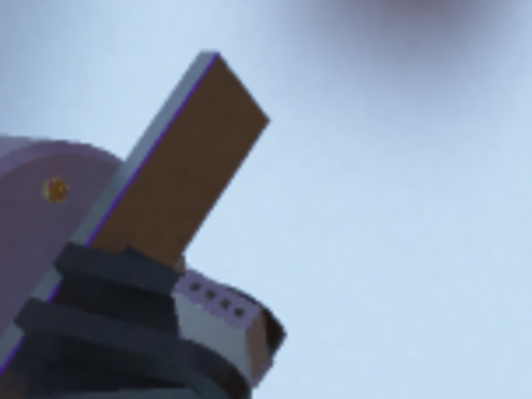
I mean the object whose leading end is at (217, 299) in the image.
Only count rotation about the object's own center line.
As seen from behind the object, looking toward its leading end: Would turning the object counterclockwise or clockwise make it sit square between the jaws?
clockwise
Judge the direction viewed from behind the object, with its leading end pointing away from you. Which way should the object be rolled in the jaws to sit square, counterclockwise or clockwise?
clockwise
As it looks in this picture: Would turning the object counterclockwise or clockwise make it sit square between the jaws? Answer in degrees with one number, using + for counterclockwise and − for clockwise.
4
